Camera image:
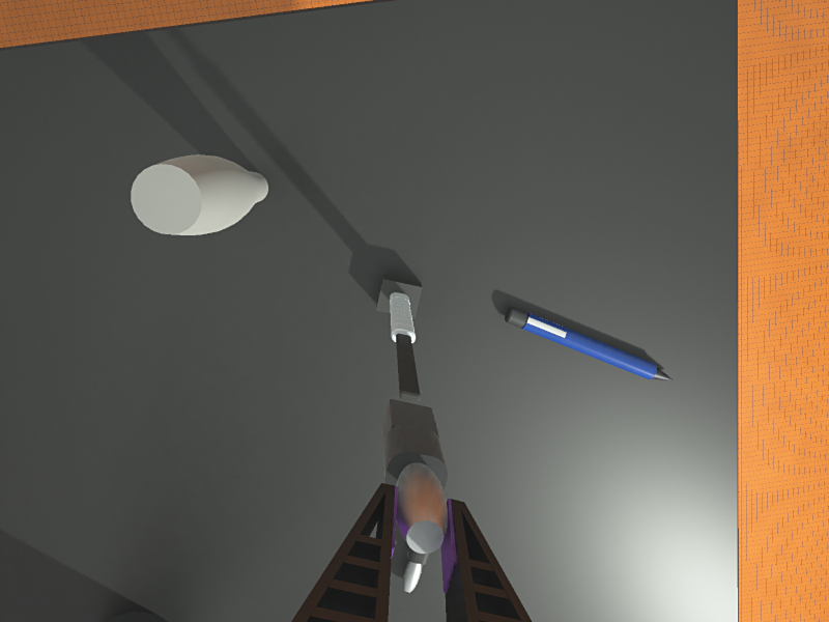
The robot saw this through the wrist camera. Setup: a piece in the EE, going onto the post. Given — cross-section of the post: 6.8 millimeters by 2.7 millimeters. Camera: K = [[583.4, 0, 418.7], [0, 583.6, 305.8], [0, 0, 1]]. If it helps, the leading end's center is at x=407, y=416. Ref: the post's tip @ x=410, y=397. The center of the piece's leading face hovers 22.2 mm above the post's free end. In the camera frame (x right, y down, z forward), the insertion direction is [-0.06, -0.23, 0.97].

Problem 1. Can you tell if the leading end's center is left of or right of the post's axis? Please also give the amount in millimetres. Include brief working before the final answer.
Leading end at x=407, y=416, post at x=410, y=397
Gap along the axis ≈ 22.2 mm
Pushed straight on, it lands at x=404, y=387
Its miss has a component of 4.3 px left
Scale that way ≈ 3.17 px/mm
Offset = 4.3 / 3.17 = 1.4 mm
=> left, 1.4 mm

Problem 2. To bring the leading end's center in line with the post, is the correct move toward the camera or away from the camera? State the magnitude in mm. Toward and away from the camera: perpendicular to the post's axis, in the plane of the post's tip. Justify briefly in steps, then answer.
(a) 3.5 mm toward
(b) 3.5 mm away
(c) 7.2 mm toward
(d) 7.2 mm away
Leading end at x=407, y=416, post at x=410, y=397
Gap along the axis ≈ 22.2 mm
Pushed straight on, it lands at x=404, y=387
Its miss has a component of 10.4 px toward the camera
Scale that way ≈ 2.97 px/mm
Offset = 10.4 / 2.97 = 3.5 mm
=> b

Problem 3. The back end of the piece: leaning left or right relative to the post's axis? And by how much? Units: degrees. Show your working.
Leading end at x=407, y=416
50 mm back along its center line: x=421, y=512
If it were straight, that would be at x=417, y=522
The difference has a component of 5.2 px right
At about 5.14 px/mm, that's 5.2 / 5.14 = 1.0 mm
Its back end leans asin(1.0 / 50) = 1° that way, so its leading end points left
=> right, 1°

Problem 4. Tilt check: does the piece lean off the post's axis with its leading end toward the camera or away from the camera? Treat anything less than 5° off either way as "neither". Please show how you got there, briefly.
Leading end at x=407, y=416
50 mm back along its center line: x=421, y=512
If it were straight, that would be at x=417, y=522
The difference has a component of 9.3 px toward the camera
At about 4.56 px/mm, that's 9.3 / 4.56 = 2.0 mm
Its back end leans asin(2.0 / 50) = 2° that way, so its leading end points away from the camera
=> neither

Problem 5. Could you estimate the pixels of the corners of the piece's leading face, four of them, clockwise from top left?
x=389, y=398, x=432, y=407, x=425, y=434, x=382, y=425

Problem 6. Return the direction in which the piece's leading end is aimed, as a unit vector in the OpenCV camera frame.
[-0.07, -0.19, 0.98]

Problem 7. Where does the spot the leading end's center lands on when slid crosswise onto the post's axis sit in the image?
x=413, y=427
